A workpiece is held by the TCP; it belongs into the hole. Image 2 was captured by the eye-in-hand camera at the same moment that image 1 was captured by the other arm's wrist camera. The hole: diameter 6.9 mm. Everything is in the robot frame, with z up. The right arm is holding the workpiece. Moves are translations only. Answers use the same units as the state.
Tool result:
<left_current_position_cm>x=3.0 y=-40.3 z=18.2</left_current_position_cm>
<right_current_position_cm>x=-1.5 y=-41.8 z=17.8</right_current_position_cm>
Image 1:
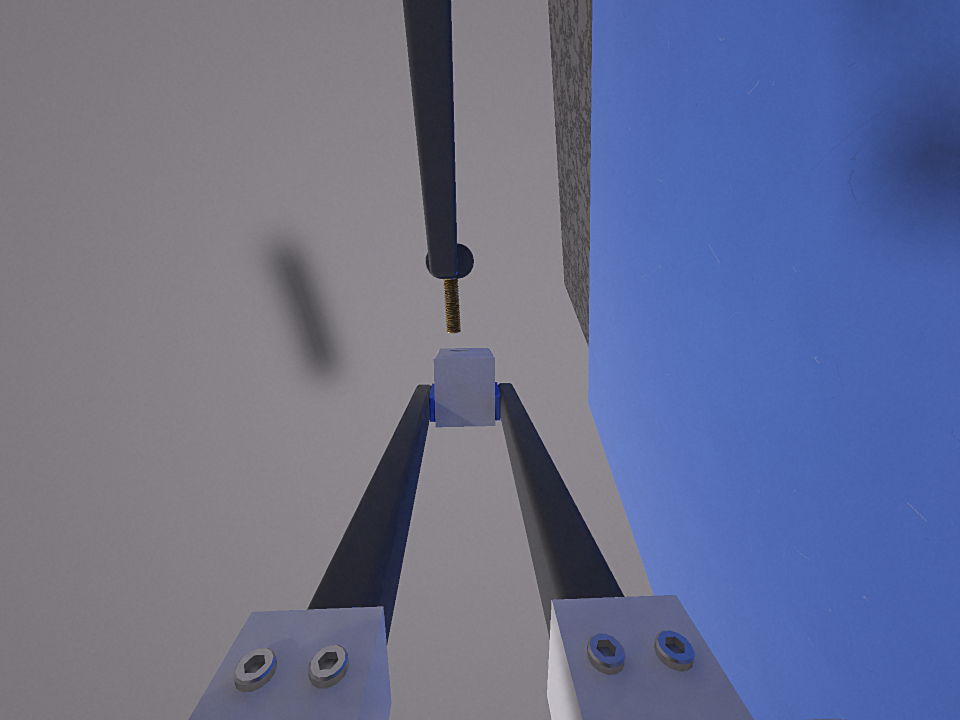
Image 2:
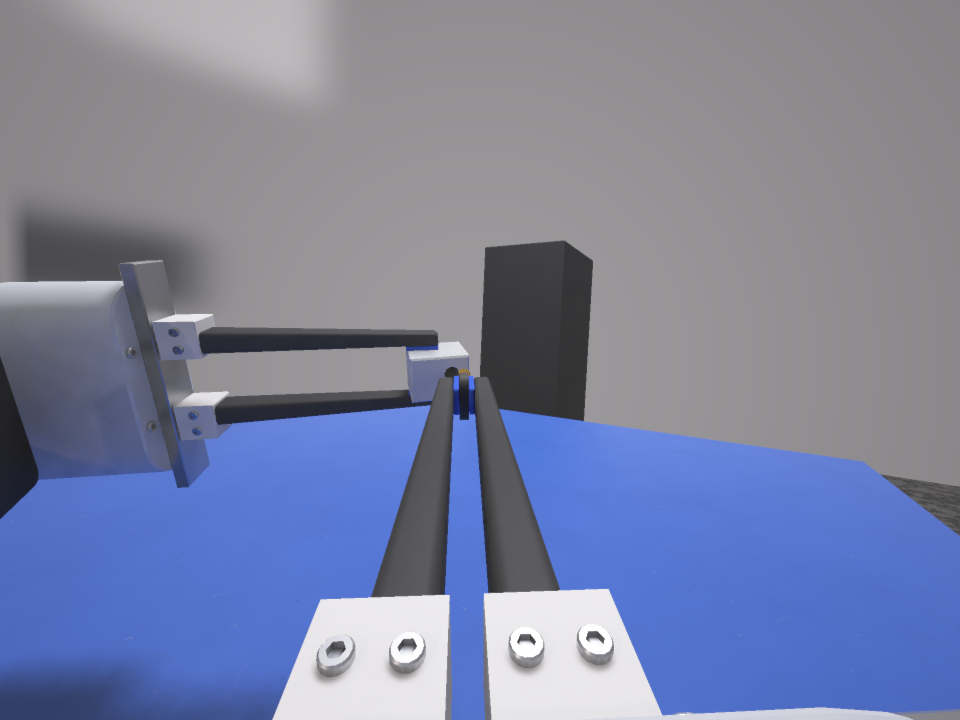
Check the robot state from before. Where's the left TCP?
x=3.0 y=-40.3 z=18.2
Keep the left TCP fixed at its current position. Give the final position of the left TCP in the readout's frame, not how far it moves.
x=3.0 y=-40.3 z=18.2
